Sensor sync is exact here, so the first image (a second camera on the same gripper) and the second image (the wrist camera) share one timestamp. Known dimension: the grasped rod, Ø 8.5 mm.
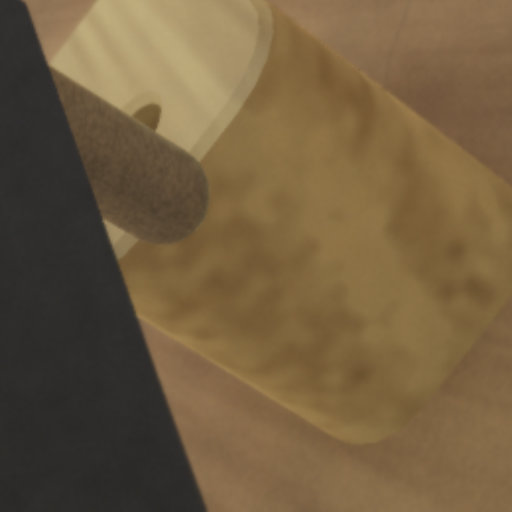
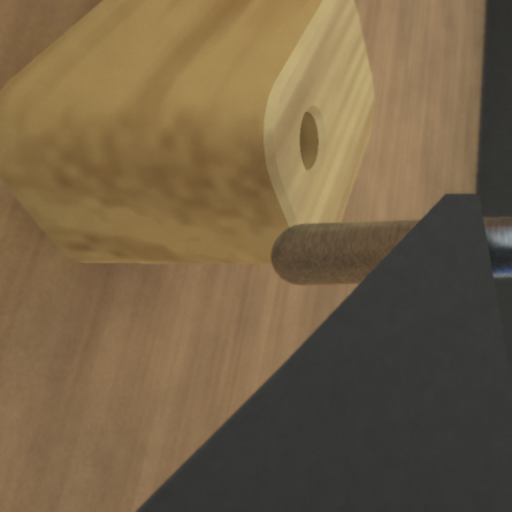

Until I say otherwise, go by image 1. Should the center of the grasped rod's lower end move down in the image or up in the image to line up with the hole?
Up

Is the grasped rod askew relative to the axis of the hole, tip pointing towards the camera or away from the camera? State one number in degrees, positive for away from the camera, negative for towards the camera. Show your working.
If it were straight, the grasped rod would be seen about 60° from end-on
It's seen about 62° from end-on
Its back end leans 62 - 60 = 2° away from the camera, so its tip points towards the camera
Answer: -2

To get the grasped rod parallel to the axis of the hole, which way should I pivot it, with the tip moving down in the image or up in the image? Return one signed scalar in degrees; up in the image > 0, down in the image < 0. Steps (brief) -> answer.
Tip at (197, 216)
10 mm back along its center line: (105, 160)
If it were straight, that would be at (108, 157)
The difference has a component of 4.3 px down in the image
At about 12.13 px/mm, that's 4.3 / 12.13 = 0.4 mm
Its back end leans asin(0.4 / 10) = 2° that way, so its tip points up in the image
Answer: -2

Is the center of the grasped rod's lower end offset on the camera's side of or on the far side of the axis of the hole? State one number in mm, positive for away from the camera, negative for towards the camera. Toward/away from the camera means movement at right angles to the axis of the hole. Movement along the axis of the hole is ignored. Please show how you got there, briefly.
Image 1: tip at (197, 216), hole at (126, 136)
Image 2: tip at (274, 255), hole at (313, 141)
Let g be the gap along the axis, d the offset away from image 1's camera, and s the offset downward in image 1
s ≈ 2.5 mm
In image 1 it looks -8.8 mm out along the axis: 0.91 g + 0.41 d - 0.01 s = -8.8
In image 2 it looks 15.7 mm across the axis (down is positive): -0.79 d - 0.61 s = 15.7
Solving: g = 0.2 mm, d = -21.8 mm
Answer: -21.8
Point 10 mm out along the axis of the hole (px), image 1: (53, 87)
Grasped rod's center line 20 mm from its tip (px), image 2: (419, 250)
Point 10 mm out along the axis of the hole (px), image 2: (375, 141)
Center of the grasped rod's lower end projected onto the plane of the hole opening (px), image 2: (273, 255)
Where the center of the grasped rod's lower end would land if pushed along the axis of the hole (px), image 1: (199, 217)
